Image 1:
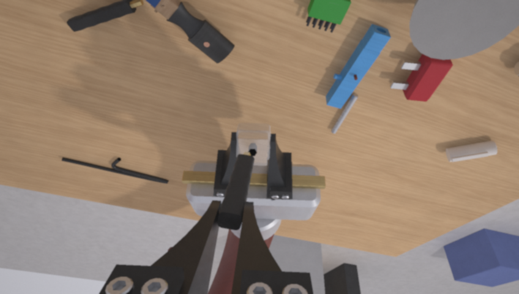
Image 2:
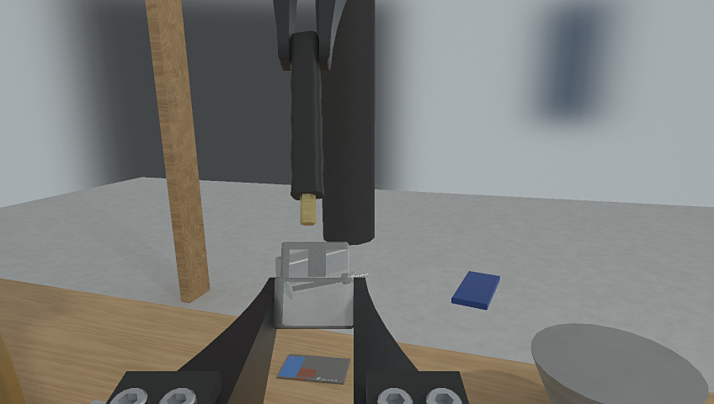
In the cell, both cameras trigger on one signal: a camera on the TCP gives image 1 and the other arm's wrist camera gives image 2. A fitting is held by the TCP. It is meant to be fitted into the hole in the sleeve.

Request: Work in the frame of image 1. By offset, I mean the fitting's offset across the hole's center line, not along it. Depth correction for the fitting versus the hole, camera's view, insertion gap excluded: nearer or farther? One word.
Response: farther
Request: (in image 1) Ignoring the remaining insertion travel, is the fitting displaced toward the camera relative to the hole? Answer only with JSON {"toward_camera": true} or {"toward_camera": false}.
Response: {"toward_camera": true}
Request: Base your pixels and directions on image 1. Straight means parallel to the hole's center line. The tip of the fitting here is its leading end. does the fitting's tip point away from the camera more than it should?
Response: yes
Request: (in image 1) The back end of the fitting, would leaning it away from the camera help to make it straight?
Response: Yes
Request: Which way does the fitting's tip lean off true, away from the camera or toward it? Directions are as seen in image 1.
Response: Away
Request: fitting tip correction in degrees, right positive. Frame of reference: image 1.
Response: -3
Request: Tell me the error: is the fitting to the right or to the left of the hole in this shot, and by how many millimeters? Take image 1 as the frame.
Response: To the left, 3 millimeters
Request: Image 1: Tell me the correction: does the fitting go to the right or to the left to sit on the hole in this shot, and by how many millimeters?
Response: To the right, 3 millimeters
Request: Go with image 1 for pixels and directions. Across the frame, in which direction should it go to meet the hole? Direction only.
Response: right
